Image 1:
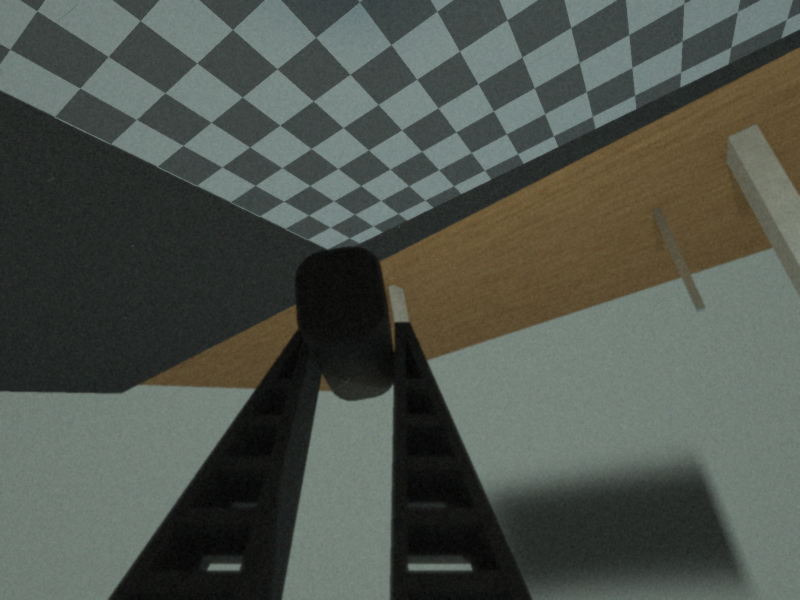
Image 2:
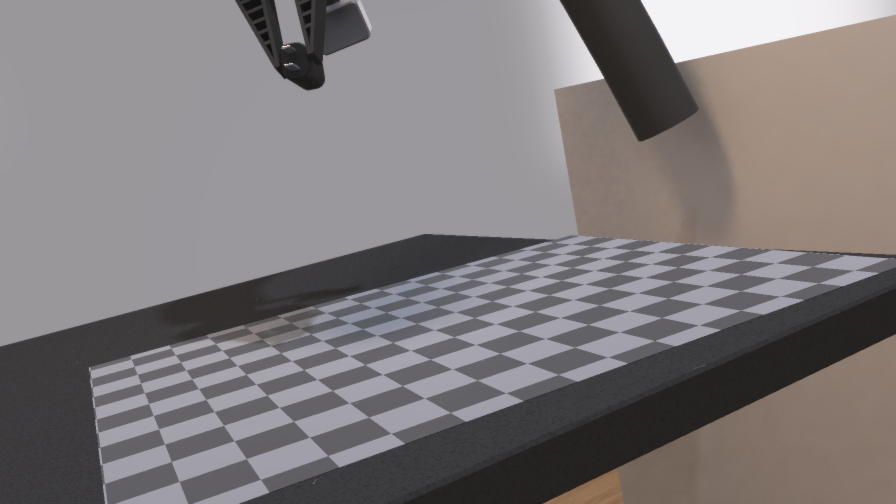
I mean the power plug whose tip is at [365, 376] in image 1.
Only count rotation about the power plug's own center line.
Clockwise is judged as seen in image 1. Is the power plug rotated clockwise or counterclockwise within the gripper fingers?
Counterclockwise
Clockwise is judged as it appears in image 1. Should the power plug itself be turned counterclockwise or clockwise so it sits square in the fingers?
Clockwise
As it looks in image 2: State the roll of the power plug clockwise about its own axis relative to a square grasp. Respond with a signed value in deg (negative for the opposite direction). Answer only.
9
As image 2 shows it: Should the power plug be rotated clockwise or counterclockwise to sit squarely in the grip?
Counterclockwise
